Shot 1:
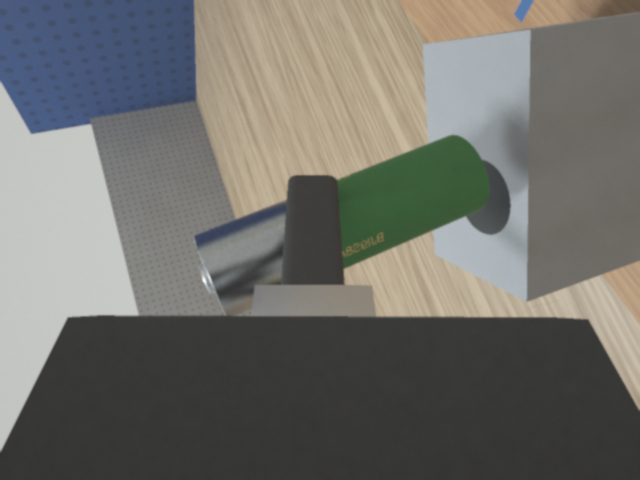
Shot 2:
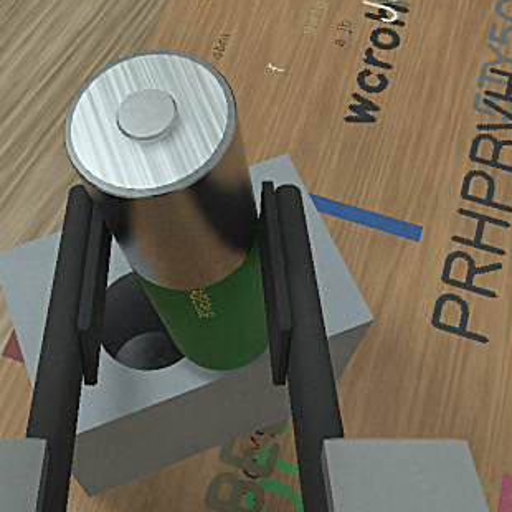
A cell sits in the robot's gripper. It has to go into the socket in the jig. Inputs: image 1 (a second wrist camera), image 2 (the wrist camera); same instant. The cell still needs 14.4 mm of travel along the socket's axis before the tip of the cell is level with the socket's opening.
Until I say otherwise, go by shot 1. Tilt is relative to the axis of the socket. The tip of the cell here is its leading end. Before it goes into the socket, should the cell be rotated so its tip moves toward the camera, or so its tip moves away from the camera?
It should be rotated so its tip moves away from the camera.
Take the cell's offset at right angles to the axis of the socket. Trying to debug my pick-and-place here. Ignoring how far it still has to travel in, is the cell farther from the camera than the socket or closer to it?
Closer
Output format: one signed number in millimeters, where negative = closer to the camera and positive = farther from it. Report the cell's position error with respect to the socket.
-14.1
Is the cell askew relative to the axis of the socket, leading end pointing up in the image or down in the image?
up
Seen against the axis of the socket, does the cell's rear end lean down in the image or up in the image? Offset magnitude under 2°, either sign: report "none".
down
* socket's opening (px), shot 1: [482, 197]
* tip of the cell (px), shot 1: [464, 173]
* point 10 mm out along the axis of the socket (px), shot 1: [454, 205]
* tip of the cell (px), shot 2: [223, 318]
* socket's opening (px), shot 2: [148, 318]
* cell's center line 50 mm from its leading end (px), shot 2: [178, 197]
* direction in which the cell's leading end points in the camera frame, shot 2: [0.17, 0.44, 0.88]
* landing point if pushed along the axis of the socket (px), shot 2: [220, 342]
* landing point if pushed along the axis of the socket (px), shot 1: [508, 161]
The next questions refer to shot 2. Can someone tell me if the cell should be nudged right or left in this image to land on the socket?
It should be nudged left.
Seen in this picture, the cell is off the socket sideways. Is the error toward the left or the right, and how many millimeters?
Toward the right, 15.2 mm
